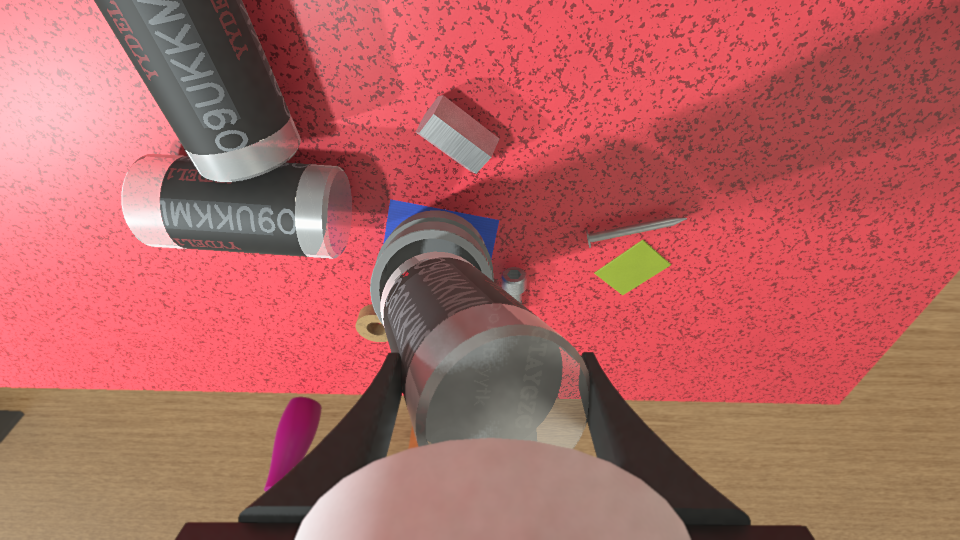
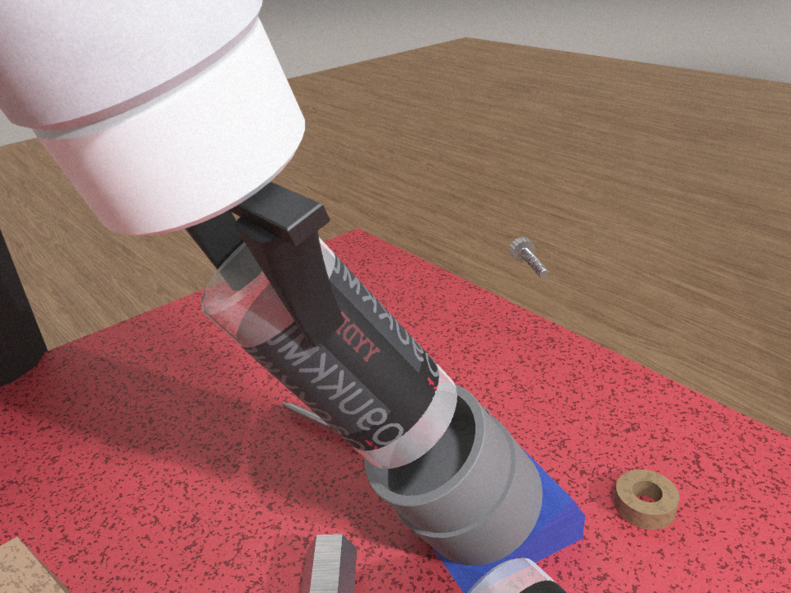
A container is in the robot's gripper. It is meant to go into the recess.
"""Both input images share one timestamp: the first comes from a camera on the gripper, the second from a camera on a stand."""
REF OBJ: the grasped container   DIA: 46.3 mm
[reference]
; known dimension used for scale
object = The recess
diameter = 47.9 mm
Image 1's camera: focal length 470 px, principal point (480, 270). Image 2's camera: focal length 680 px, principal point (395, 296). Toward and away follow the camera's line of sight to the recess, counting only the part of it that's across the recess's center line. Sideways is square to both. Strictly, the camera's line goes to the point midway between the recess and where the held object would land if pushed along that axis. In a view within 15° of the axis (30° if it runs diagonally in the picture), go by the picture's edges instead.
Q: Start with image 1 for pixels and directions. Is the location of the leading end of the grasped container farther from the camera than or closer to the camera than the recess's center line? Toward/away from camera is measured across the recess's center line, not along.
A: farther

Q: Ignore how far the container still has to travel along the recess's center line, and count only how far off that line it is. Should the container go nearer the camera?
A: Yes

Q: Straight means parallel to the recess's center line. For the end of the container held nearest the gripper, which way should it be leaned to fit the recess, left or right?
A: left
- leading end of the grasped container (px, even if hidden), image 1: (434, 303)
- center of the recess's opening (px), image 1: (432, 290)
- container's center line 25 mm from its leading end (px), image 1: (447, 322)
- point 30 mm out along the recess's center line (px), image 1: (430, 311)
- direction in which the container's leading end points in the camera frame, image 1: [-0.29, -0.23, 0.93]
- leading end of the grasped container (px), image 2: (412, 421)
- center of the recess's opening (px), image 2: (422, 440)
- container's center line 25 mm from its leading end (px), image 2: (373, 383)
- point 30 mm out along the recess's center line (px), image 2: (385, 402)
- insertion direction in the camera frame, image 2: [0.49, 0.61, 0.62]
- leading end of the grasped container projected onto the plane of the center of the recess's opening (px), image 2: (424, 434)
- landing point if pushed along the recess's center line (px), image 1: (435, 296)
